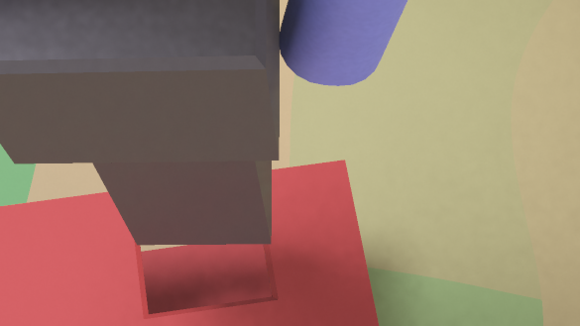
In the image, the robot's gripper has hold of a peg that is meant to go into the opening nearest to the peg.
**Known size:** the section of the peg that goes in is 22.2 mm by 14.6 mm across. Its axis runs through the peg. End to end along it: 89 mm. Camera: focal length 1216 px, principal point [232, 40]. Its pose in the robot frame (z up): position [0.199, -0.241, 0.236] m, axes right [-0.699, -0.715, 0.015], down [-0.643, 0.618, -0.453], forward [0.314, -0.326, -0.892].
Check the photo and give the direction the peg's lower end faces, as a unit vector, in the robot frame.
[-0.06, -0.08, -0.99]

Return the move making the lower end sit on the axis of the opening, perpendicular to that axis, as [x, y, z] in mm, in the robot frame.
[-0.7, 1.1, 0.0]

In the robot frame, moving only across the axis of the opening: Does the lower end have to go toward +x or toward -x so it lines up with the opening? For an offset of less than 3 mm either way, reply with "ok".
ok

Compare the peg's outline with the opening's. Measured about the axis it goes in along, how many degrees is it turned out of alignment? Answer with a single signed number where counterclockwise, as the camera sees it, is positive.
-10 degrees

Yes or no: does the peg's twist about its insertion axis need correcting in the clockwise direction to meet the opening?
No

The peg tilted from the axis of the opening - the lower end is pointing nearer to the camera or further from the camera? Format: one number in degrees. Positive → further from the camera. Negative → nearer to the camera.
1

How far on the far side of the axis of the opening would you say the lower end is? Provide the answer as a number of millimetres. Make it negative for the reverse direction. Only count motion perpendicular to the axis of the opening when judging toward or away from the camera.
1.2

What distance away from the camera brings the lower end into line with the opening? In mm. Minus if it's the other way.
-1.2

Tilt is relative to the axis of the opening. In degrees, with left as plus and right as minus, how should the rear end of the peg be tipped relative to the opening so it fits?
-6°
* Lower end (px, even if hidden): [205, 204]
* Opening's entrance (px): [204, 263]
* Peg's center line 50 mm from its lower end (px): [165, 83]
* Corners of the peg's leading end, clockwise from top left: [149, 170], [265, 169], [264, 239], [145, 240]
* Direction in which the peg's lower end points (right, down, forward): [0.09, 0.44, 0.89]
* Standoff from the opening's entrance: 30.3 mm
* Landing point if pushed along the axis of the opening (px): [206, 257]
